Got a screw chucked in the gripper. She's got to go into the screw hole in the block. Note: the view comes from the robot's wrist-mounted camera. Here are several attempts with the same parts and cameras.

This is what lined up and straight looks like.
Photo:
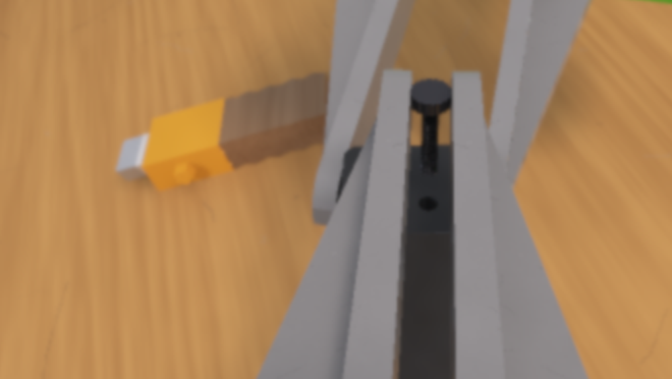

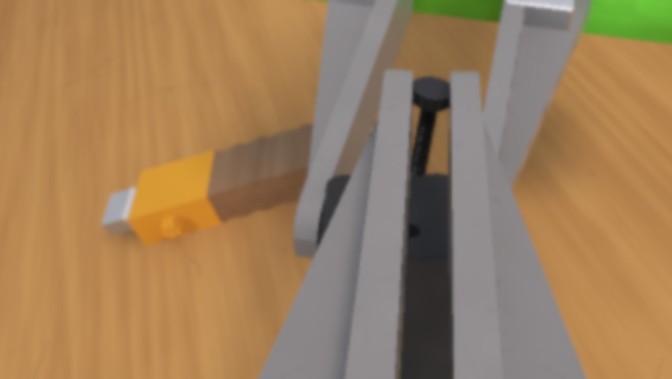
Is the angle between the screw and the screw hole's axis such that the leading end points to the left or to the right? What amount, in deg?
8° left
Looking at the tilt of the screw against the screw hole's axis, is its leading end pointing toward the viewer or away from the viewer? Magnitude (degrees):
0°
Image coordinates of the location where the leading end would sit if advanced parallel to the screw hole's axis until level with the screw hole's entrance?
(416, 221)
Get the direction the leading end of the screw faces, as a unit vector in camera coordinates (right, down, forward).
[-0.18, 0.88, 0.45]

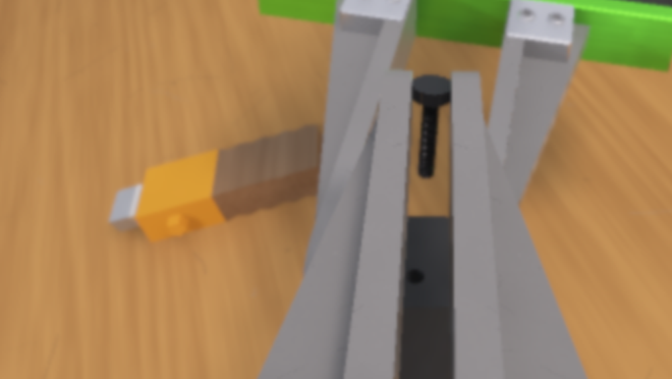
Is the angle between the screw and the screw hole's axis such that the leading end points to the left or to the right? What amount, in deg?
2° left
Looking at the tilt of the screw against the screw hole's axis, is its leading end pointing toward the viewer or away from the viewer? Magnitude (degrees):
7° toward
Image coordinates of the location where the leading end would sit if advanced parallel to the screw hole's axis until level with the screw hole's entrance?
(422, 277)
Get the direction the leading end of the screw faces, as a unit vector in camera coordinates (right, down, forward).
[-0.09, 0.92, 0.39]
